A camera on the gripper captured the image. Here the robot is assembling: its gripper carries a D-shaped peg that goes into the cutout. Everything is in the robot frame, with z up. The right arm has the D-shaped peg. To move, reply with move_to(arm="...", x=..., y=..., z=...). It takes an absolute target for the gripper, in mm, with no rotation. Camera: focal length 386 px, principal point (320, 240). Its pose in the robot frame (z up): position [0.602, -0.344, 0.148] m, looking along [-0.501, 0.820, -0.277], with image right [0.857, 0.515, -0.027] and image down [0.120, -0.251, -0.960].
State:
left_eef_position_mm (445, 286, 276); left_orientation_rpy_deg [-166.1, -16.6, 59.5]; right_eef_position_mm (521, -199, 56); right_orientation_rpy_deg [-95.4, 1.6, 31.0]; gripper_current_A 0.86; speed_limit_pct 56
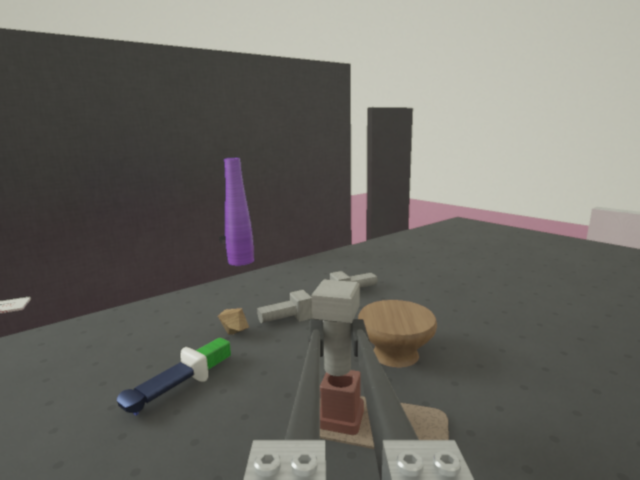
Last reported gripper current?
0.86 A
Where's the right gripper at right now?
(521, -199, 56)
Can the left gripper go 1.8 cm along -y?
move_to(arm="left", x=445, y=268, z=276)
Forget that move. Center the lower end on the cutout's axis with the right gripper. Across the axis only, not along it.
move_to(arm="right", x=520, y=-194, z=56)
